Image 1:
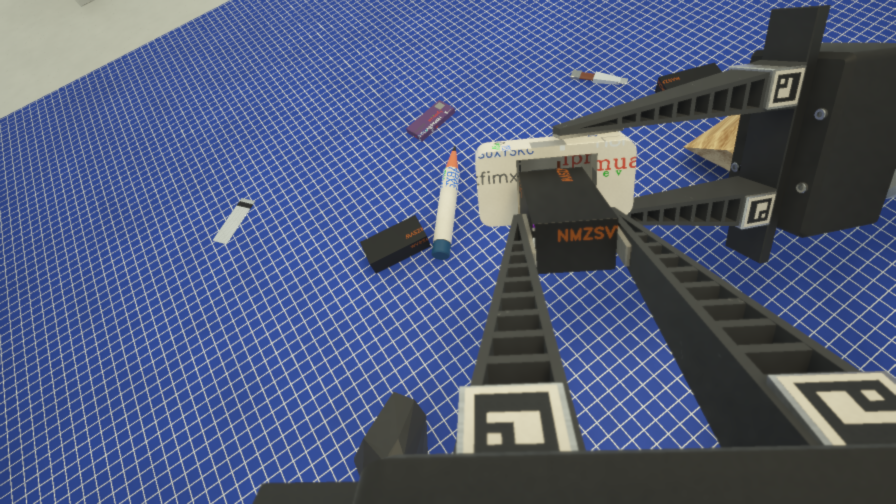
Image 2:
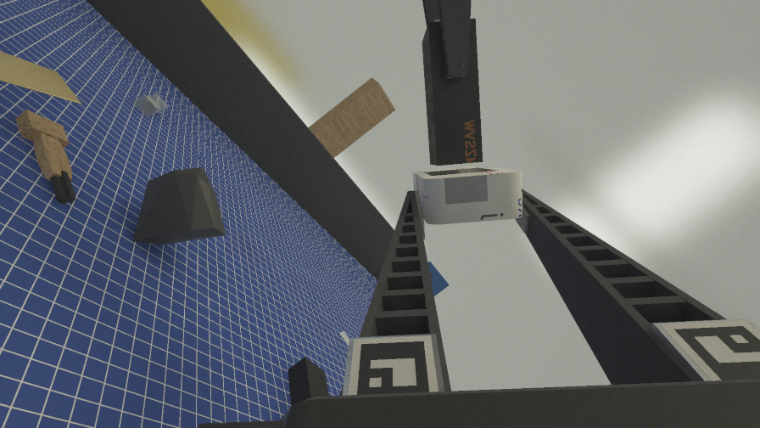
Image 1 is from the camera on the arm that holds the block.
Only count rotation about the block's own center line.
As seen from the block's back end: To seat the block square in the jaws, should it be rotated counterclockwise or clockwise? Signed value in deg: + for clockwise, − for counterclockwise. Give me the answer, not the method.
0
